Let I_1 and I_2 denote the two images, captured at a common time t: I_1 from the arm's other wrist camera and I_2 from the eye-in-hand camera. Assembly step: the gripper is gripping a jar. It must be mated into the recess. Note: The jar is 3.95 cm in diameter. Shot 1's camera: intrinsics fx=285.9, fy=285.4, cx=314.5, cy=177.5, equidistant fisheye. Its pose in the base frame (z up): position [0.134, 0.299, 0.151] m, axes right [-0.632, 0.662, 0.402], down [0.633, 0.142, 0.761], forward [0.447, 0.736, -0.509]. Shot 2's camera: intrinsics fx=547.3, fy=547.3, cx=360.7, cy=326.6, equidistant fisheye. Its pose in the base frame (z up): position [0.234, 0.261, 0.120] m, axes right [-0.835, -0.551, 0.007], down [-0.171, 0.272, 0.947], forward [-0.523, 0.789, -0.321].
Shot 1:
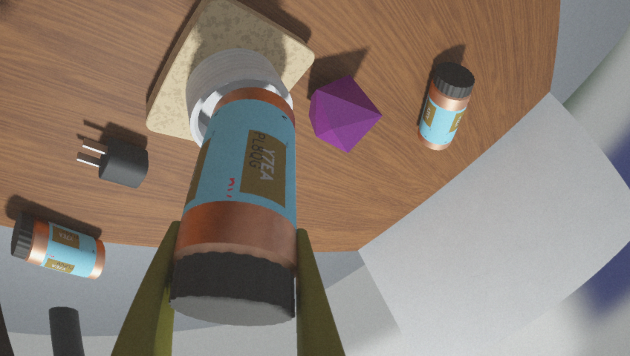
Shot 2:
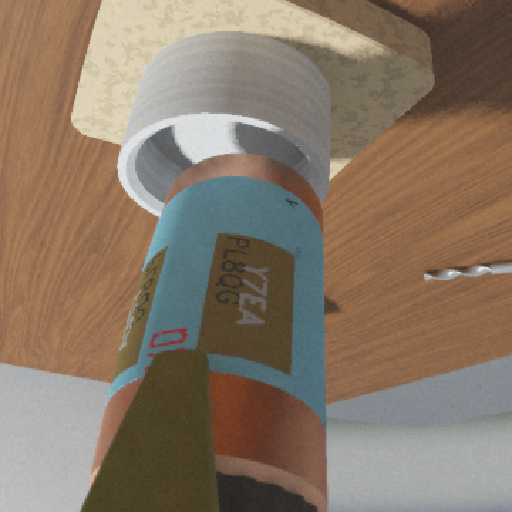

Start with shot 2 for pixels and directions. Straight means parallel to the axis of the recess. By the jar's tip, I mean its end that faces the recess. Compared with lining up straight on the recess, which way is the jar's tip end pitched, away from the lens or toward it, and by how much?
Away from the lens, 21.4°

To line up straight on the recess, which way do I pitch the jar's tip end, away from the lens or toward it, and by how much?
Toward the lens, 21.4°

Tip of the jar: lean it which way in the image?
Left

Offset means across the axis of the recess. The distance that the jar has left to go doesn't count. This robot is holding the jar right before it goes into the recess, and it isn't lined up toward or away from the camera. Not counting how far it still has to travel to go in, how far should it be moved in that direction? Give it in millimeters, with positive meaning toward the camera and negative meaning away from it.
+1.7 mm

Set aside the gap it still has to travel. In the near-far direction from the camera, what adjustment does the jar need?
Move it nearer the camera.

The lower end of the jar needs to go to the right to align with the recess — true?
no
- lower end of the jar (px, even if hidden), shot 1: (253, 120)
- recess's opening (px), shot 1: (242, 119)
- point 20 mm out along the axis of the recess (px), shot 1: (253, 147)
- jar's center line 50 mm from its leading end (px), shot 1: (240, 208)
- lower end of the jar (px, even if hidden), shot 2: (243, 216)
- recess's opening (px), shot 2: (222, 182)
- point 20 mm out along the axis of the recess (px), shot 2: (213, 254)
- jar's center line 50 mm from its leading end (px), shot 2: (219, 384)
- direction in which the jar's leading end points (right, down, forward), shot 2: [-0.05, -0.76, 0.64]
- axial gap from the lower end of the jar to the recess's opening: 8.0 mm
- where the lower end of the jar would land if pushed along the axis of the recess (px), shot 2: (246, 189)
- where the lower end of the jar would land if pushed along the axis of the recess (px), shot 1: (249, 109)

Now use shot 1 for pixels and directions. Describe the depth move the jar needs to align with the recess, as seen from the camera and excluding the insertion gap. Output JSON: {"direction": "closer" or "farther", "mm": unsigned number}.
{"direction": "farther", "mm": 4.6}

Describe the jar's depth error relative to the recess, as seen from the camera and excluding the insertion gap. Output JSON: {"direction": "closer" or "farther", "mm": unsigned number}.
{"direction": "closer", "mm": 4.6}
